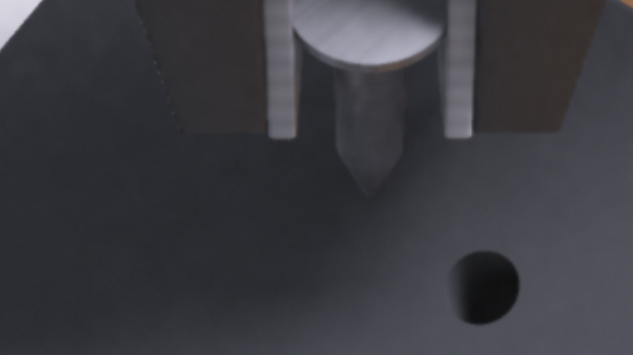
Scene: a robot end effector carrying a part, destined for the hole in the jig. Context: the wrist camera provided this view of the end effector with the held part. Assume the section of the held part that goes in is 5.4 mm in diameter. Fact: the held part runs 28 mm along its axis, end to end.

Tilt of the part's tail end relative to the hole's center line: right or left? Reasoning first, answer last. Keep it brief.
Tip at (370, 194)
20 mm back along its center line: (370, 58)
If it were straight, that would be at (280, 98)
The difference has a component of 83.9 px right
At about 12.83 px/mm, that's 83.9 / 12.83 = 6.5 mm
Its tail end leans asin(6.5 / 20) = 19° that way, so its tip points left
Final answer: Right

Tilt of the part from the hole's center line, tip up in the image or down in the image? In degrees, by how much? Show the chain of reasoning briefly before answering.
Tip at (370, 194)
20 mm back along its center line: (370, 58)
If it were straight, that would be at (280, 98)
The difference has a component of 34.4 px up in the image
At about 12.16 px/mm, that's 34.4 / 12.16 = 2.8 mm
Its tail end leans asin(2.8 / 20) = 8° that way, so its tip points down in the image
Final answer: Down, 8°

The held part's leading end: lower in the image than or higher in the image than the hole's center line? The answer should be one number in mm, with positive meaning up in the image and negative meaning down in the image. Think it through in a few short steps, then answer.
Tip at (370, 194), hole at (481, 287)
Gap along the axis ≈ 0.3 mm
Pushed straight in, it lands at (371, 195)
Its miss has a component of 104.9 px up in the image
Scale that way ≈ 11.22 px/mm
Offset = 104.9 / 11.22 = 9.3 mm
Final answer: +9.3
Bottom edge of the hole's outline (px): (483, 324)
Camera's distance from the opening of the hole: 11.8 cm
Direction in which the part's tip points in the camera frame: [0.00, 0.51, 0.86]
